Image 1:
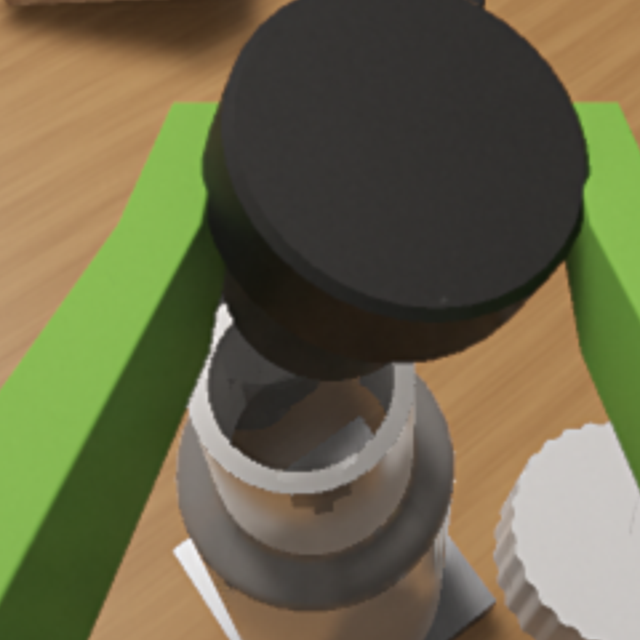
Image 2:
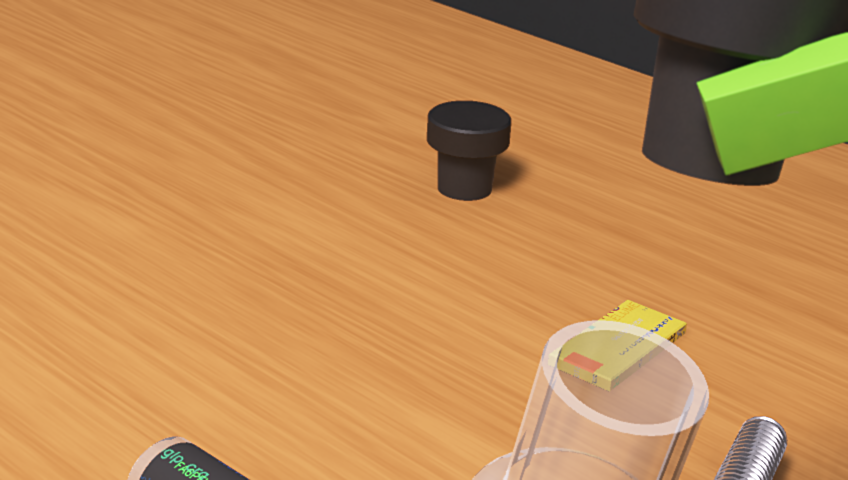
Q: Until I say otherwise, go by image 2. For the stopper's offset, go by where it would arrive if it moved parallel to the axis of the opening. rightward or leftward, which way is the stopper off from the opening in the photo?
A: rightward

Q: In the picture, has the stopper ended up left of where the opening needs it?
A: No

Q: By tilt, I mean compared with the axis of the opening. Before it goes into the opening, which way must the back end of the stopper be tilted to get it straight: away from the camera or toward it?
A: The back end must be tilted 15° toward the camera.

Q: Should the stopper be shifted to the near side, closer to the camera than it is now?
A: Yes

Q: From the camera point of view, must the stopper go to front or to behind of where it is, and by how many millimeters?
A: To front, 6.6 mm

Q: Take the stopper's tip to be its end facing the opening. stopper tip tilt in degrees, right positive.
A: 6
